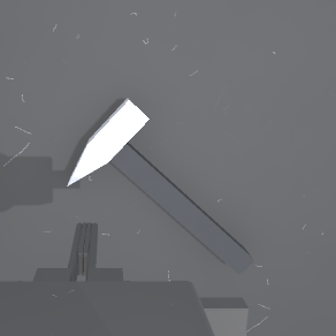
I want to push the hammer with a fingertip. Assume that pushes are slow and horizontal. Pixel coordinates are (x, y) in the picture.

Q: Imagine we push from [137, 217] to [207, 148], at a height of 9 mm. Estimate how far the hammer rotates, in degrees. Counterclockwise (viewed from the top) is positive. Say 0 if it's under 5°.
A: 47
